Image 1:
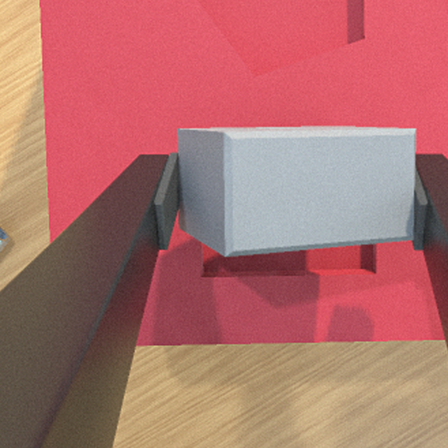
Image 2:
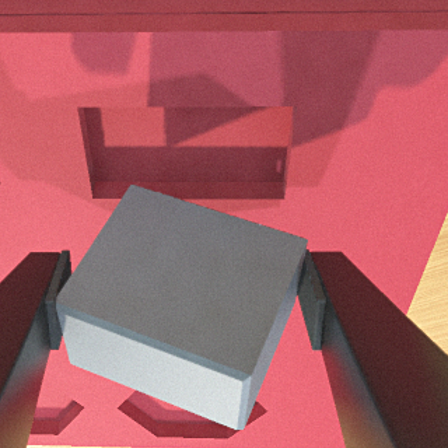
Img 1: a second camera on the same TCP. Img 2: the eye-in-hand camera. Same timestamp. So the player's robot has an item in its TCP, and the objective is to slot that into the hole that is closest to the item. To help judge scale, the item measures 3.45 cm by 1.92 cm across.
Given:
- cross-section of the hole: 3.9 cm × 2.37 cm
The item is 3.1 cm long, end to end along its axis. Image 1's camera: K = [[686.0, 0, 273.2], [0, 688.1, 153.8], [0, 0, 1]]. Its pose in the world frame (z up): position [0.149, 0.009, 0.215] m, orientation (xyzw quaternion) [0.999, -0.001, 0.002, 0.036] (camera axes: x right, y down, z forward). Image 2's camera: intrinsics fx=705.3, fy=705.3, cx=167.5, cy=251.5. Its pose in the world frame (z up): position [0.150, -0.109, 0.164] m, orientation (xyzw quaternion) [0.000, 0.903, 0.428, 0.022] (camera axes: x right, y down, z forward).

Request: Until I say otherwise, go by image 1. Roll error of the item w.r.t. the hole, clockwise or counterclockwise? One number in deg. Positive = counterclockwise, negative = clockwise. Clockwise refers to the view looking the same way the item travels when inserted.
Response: -1
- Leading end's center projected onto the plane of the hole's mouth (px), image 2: (216, 199)
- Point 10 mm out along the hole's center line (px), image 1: (289, 231)
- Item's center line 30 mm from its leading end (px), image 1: (325, 189)
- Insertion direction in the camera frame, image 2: [0.04, -0.77, 0.63]
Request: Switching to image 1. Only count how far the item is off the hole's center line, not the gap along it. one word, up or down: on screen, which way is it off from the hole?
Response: up
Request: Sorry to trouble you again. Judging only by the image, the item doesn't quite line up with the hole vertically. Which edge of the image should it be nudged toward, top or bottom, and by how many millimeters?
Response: Bottom, 11.8 mm
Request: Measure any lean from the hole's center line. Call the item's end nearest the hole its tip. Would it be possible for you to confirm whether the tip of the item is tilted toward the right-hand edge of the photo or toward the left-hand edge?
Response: It is tilted toward the left-hand edge.
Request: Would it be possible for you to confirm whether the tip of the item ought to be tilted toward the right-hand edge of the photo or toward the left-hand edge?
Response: It ought to be tilted toward the right-hand edge.
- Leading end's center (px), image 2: (216, 240)
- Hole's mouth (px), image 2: (187, 156)
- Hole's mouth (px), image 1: (288, 222)
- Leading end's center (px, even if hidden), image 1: (259, 174)
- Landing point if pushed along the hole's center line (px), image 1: (260, 169)
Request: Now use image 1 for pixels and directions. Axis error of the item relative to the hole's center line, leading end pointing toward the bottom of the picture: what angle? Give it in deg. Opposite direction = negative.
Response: 1
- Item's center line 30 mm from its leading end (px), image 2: (151, 366)
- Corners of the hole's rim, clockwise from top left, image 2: (77, 107), (297, 106), (284, 199), (92, 198)
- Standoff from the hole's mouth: 10.9 mm
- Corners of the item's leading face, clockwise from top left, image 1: (181, 133), (331, 130), (331, 211), (182, 222)
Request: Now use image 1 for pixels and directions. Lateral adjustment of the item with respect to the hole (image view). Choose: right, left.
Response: Right
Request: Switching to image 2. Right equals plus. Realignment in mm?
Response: -5.9 mm
